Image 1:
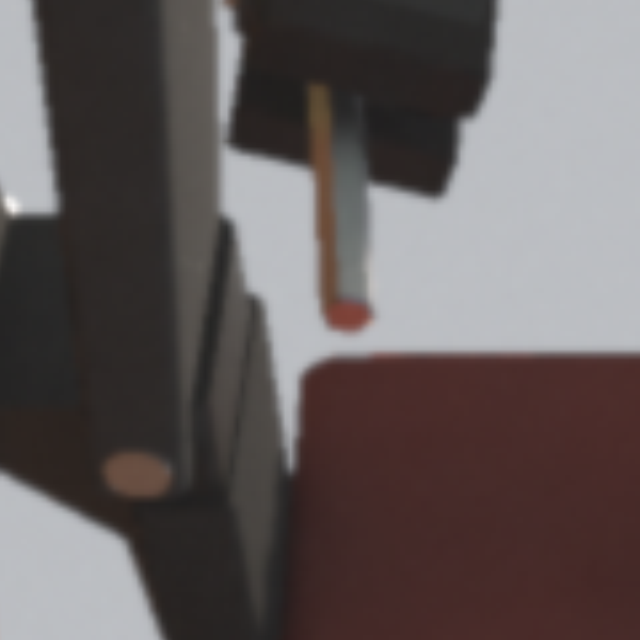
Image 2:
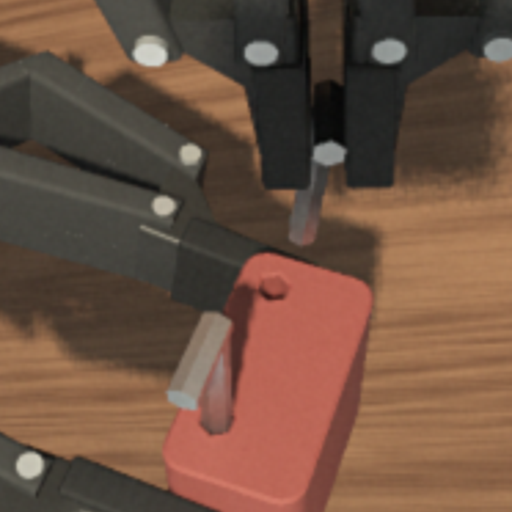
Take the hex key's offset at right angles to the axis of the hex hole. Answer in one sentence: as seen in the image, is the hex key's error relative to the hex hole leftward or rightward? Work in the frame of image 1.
Its error is leftward.
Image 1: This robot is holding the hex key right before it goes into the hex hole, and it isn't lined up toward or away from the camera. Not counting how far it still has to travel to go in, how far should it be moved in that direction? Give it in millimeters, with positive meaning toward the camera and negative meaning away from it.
+4.2 mm
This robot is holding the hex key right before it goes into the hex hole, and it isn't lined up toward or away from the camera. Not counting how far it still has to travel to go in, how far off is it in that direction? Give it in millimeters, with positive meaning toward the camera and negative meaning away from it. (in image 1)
-4.2 mm
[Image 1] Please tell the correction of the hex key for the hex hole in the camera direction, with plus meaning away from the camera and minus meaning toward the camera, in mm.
-4.2 mm
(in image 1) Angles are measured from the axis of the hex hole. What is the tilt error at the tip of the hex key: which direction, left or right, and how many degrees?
Right, 5°
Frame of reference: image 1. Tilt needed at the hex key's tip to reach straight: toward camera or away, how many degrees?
Away, 5°
